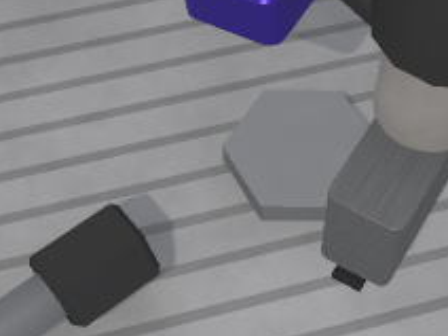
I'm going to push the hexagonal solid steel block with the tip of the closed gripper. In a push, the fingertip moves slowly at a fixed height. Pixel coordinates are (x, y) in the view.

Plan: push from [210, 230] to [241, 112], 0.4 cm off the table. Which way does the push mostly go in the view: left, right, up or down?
up

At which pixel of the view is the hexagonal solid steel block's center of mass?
[301, 154]

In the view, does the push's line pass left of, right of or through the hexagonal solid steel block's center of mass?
Left of it

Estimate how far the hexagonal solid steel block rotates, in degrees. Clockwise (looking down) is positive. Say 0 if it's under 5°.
32
